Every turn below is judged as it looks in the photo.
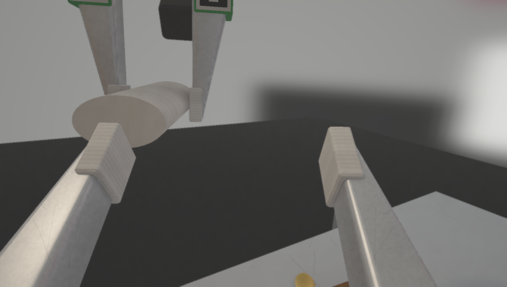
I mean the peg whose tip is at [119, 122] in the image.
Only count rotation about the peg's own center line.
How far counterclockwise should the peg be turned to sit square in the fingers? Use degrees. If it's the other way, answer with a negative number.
-1.9
